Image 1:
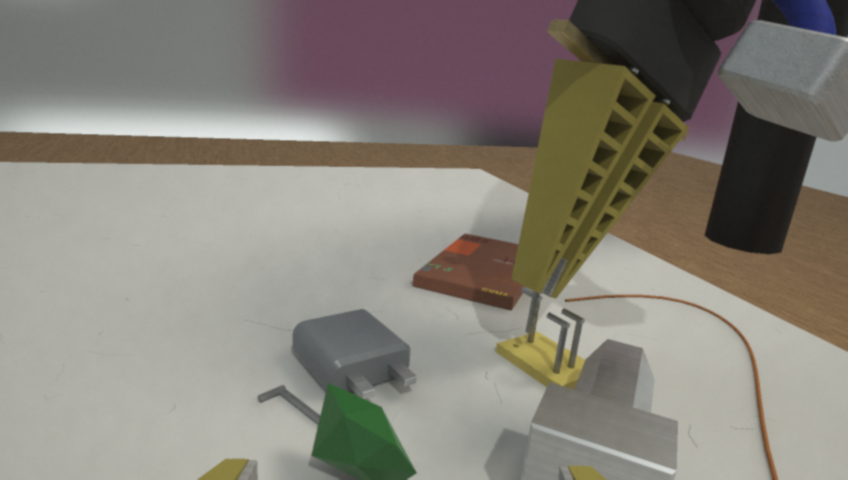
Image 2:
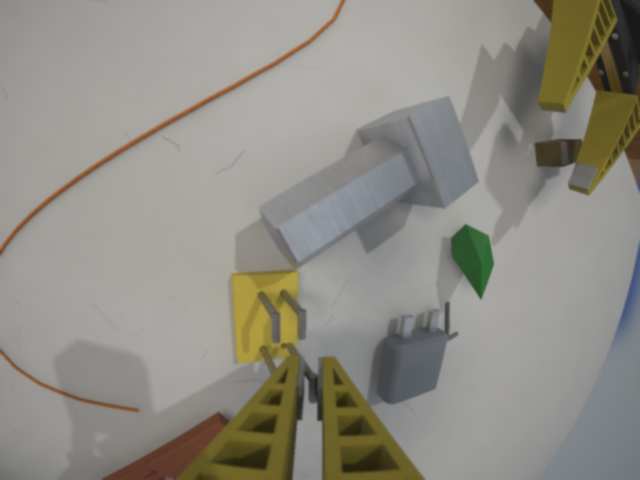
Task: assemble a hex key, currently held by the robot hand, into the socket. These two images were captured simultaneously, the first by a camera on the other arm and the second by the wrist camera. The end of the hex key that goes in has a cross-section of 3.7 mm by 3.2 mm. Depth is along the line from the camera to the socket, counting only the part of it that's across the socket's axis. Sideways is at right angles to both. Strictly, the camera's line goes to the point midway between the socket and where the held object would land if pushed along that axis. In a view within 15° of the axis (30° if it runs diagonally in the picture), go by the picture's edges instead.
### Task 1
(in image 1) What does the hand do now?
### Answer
Shift the hex key 5 mm to the left and 4 mm away from the viewer. Then push it straight in.
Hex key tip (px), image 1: (528, 332)
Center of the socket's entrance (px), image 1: (516, 345)
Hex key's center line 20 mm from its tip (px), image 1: (535, 298)
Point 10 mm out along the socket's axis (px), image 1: (518, 329)
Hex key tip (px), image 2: (289, 345)
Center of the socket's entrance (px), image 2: (283, 345)
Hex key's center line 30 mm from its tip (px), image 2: (312, 378)
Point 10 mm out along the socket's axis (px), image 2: (289, 355)
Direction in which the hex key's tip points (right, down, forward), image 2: [-0.38, -0.14, 0.91]
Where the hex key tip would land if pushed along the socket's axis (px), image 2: (282, 334)
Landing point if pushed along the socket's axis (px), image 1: (525, 351)

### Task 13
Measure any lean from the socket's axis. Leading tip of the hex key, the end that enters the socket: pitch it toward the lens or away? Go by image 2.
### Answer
Toward the lens

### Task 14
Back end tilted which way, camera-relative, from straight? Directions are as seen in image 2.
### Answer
Toward the camera.
